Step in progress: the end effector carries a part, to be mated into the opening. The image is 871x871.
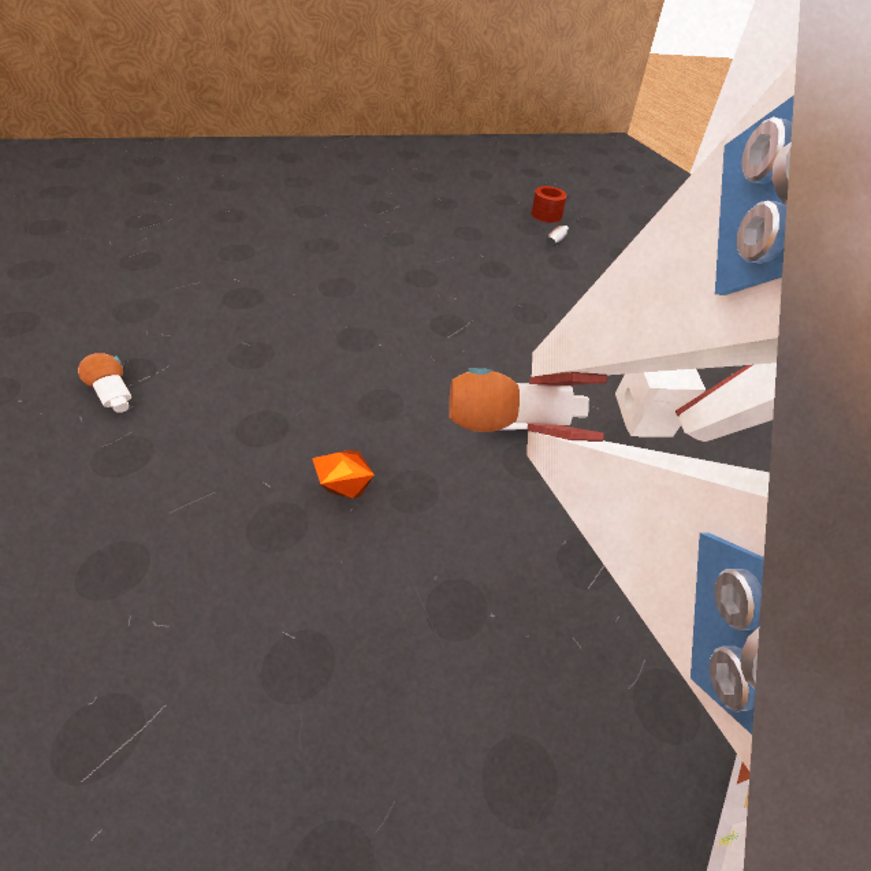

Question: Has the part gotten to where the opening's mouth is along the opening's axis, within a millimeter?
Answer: No
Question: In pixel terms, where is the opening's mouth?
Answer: (628, 397)
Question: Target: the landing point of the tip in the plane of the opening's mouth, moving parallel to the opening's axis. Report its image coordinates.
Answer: (637, 408)
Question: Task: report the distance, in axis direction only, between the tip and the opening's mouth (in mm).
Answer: 16.2 mm
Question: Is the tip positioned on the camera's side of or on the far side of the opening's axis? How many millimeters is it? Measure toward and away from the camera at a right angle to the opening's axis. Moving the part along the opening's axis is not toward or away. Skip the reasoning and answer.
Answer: Camera's side, 5.9 mm
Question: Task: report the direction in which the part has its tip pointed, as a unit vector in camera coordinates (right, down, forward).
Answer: [0.97, 0.05, 0.22]
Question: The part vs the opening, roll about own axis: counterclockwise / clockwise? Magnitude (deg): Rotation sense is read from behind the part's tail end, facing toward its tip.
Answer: Unclear from this view: somewhere between 52° clockwise and 21° clockwise. A closer look or another angle would help.
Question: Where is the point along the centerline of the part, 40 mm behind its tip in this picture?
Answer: (452, 399)
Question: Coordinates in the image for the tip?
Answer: (586, 407)
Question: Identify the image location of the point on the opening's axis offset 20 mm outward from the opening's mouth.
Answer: (567, 396)
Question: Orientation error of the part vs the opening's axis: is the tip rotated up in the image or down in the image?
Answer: Down
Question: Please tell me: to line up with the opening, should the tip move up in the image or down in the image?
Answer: Up
